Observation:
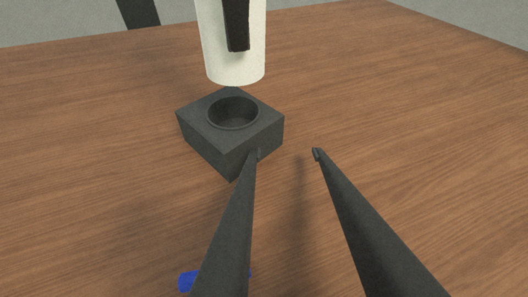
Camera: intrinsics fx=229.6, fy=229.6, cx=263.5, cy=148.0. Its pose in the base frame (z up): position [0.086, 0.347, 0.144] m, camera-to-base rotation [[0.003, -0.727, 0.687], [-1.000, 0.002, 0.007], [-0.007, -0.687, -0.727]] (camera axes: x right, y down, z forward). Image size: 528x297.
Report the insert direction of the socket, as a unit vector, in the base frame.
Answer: [0.00, 0.00, -1.00]

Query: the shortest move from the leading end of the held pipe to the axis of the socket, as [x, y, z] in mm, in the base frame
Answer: [-0.3, 5.2, 0.0]

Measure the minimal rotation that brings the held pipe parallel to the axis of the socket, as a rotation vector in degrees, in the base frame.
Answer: [-1, -2, 0]

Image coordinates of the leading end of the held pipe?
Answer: (235, 71)

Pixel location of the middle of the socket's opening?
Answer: (233, 110)

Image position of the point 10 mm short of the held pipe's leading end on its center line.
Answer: (234, 56)

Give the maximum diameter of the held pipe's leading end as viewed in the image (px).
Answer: 58

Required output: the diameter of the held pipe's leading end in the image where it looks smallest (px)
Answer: 27

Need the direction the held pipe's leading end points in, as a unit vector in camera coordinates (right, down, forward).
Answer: [-0.02, 0.71, 0.70]

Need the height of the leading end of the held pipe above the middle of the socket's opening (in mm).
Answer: 32.1

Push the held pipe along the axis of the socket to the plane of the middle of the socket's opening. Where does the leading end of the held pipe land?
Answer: (239, 110)
